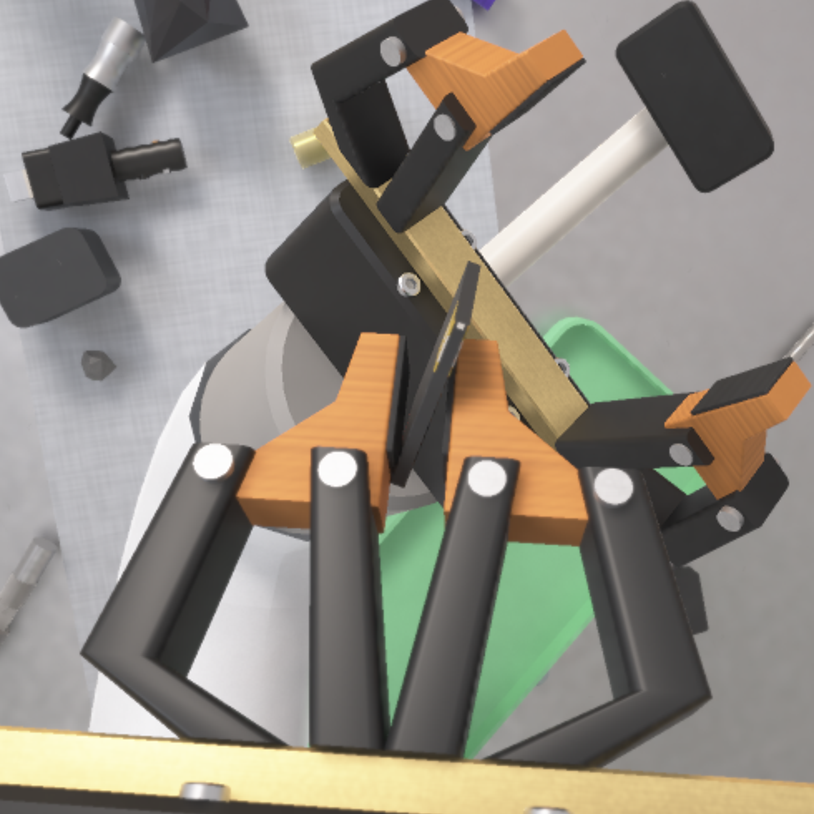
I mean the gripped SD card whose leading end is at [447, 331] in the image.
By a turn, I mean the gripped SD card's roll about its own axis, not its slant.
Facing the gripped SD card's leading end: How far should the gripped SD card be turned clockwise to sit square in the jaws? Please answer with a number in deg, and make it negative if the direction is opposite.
18
